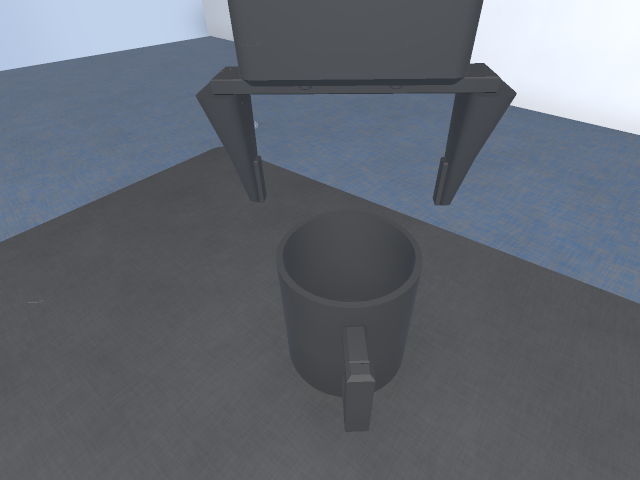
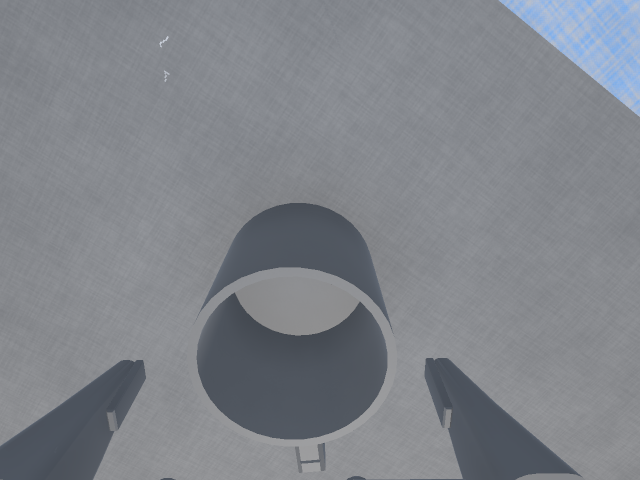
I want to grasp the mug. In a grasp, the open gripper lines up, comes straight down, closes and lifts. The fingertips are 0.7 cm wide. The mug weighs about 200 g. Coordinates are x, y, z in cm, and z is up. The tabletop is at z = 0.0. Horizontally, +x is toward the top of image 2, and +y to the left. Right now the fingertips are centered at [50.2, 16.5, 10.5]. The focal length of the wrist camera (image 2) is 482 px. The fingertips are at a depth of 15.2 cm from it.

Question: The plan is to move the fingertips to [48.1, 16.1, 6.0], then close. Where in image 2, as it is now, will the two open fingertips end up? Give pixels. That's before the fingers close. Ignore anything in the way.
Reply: [195, 346] and [405, 345]

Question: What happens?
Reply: It's held firmly, and lifts cleanly.

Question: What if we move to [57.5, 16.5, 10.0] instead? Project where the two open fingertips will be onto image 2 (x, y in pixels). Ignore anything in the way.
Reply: [118, 129] and [440, 128]

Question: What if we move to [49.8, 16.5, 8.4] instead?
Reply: [166, 344] and [411, 343]
